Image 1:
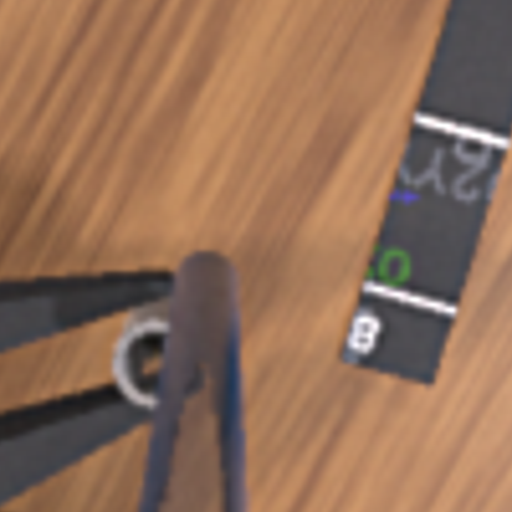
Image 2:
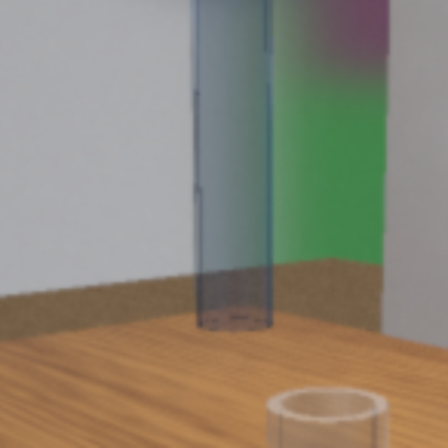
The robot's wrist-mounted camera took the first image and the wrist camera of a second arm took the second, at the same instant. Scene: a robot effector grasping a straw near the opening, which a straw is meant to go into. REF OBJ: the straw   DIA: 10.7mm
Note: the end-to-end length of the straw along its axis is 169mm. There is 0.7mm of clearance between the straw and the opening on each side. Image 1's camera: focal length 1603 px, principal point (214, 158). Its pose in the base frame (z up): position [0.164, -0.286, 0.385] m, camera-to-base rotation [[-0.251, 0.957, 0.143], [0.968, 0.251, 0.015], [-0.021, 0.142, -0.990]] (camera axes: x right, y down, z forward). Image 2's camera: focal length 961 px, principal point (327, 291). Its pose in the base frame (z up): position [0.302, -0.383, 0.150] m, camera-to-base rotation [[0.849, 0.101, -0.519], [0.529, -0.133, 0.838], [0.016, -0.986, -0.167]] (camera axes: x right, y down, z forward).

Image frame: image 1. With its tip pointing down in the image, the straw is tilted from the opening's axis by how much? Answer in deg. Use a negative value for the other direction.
0
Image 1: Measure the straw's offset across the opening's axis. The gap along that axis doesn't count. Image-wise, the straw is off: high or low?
High
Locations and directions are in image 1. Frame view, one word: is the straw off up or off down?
up
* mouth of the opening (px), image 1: (157, 364)
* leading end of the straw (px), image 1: (206, 281)
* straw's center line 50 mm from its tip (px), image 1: (202, 354)
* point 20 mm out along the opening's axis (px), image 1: (149, 395)
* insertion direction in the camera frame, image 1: [0.02, -0.13, 0.99]
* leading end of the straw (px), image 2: (235, 324)
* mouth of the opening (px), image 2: (327, 403)
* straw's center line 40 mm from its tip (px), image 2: (231, 28)
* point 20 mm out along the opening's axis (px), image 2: (327, 246)
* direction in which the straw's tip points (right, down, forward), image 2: [0.00, 0.99, 0.15]
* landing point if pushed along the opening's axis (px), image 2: (235, 377)
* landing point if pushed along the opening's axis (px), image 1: (207, 272)
